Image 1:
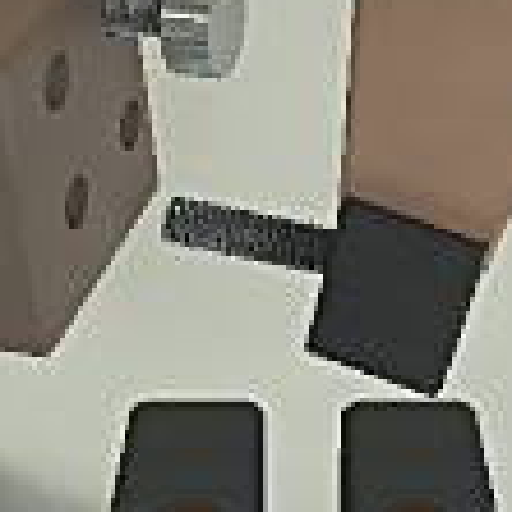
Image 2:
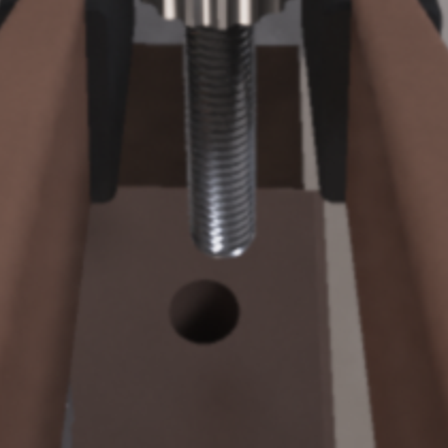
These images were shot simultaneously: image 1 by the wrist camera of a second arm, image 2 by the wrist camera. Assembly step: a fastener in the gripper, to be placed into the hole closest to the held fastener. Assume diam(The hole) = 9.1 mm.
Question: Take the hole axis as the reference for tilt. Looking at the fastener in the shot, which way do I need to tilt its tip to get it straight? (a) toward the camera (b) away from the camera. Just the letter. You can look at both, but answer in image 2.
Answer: b

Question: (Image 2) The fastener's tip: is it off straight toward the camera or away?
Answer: Toward, by 5°.

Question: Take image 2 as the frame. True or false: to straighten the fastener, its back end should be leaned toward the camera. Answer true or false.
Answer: true

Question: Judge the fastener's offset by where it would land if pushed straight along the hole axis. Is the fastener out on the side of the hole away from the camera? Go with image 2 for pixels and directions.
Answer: No

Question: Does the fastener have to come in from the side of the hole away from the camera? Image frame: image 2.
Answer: No

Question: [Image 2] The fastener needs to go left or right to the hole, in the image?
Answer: Left
